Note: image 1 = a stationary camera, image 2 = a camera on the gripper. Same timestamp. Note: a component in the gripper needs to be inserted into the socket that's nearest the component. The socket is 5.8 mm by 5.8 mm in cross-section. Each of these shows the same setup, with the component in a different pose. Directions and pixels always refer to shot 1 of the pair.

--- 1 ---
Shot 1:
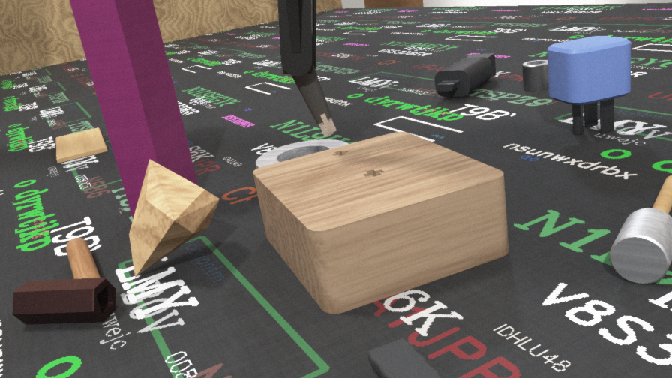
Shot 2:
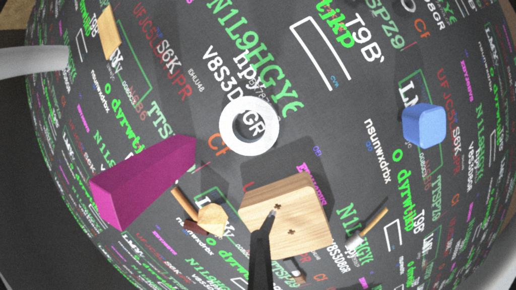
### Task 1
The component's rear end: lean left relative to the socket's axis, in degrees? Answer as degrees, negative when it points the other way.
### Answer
14

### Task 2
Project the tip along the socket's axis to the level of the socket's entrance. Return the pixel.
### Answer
(333, 153)

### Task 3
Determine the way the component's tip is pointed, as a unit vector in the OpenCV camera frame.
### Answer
[0.37, 0.84, 0.40]

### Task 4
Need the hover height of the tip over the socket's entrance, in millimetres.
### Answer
8.0

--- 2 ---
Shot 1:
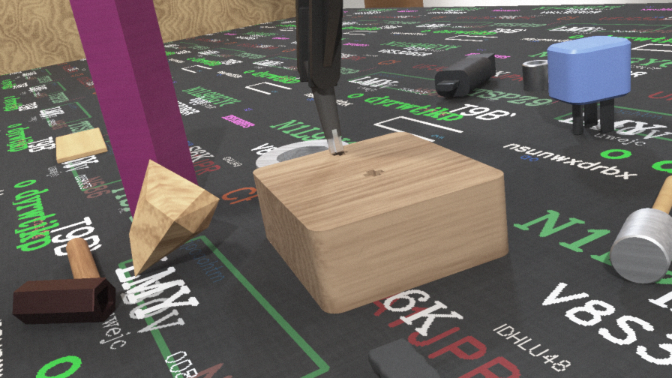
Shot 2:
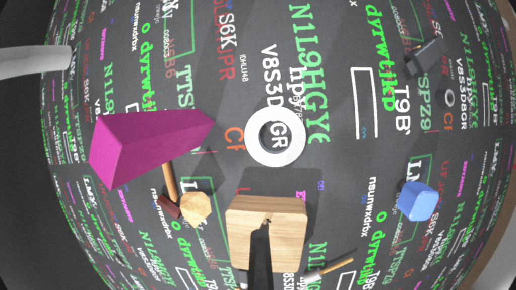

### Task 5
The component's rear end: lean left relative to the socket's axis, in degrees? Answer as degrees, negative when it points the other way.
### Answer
3

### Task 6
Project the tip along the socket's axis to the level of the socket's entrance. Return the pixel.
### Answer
(337, 154)

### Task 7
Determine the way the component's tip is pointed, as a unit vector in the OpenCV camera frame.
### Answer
[0.21, 0.96, 0.19]

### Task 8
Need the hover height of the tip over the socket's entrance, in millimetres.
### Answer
1.0

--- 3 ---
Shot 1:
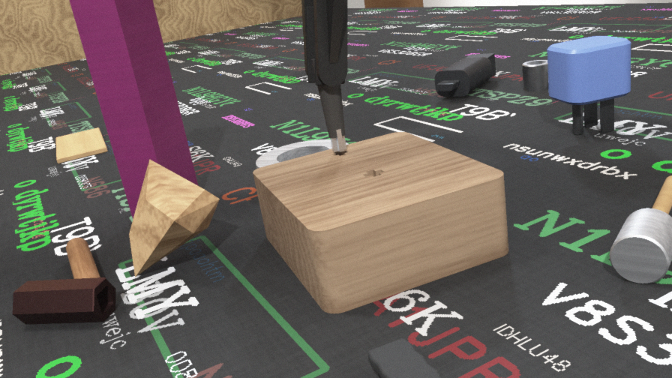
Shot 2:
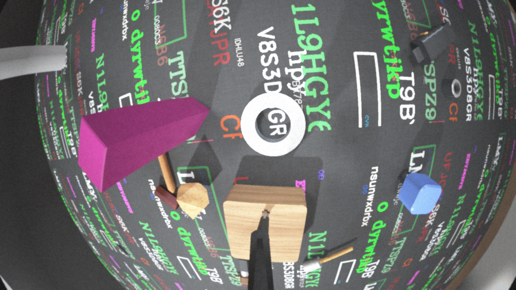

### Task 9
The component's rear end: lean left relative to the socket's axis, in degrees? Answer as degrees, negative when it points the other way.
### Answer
0

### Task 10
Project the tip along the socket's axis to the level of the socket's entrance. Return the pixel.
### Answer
(340, 153)

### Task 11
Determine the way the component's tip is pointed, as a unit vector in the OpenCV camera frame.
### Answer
[0.15, 0.93, 0.34]

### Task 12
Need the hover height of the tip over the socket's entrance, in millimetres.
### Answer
1.3

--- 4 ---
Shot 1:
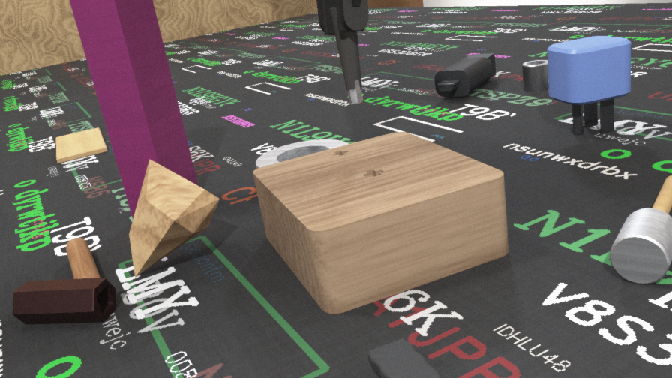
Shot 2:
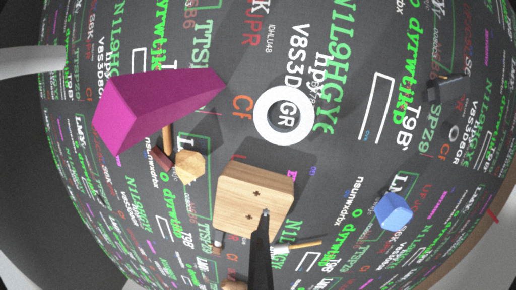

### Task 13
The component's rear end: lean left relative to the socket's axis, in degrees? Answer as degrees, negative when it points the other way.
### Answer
0

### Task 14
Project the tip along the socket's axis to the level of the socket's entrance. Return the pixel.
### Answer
(362, 146)

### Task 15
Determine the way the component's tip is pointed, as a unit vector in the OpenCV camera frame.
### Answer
[0.15, 0.93, 0.34]

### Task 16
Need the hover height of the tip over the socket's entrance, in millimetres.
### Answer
17.2

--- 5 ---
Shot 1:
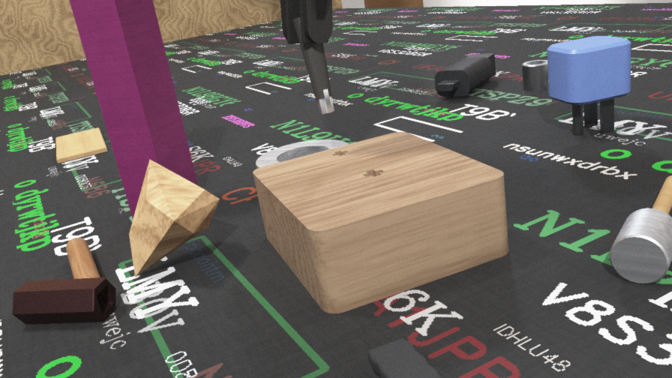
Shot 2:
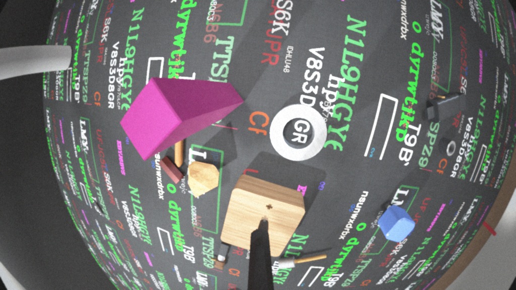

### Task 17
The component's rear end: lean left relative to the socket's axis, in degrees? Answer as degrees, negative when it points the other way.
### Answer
4

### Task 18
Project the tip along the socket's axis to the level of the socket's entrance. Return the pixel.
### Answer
(334, 154)

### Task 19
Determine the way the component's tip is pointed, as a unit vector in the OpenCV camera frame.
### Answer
[0.22, 0.95, 0.22]

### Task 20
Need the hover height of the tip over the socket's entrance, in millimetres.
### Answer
16.2

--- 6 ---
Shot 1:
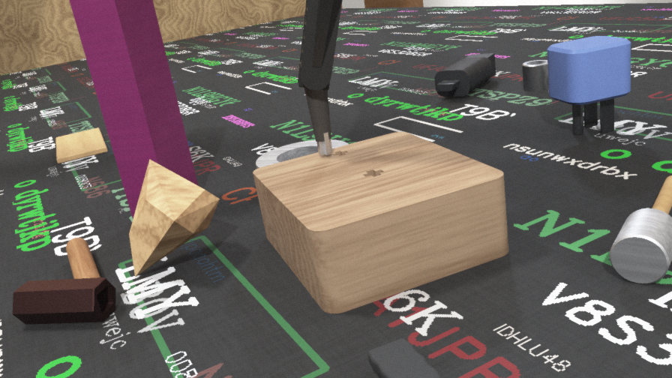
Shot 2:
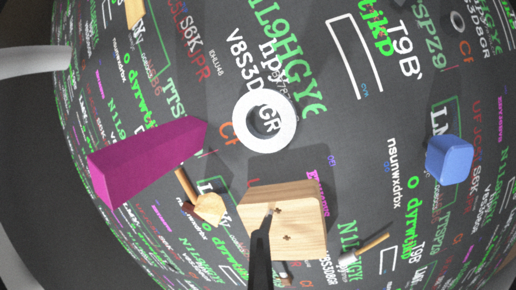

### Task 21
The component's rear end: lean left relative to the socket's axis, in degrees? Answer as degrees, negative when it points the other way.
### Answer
-1

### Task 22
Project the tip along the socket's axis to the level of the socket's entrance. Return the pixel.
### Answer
(326, 156)

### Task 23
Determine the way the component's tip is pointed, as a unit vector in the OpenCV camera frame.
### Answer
[0.13, 0.92, 0.38]

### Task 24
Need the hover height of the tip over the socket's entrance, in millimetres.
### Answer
1.2
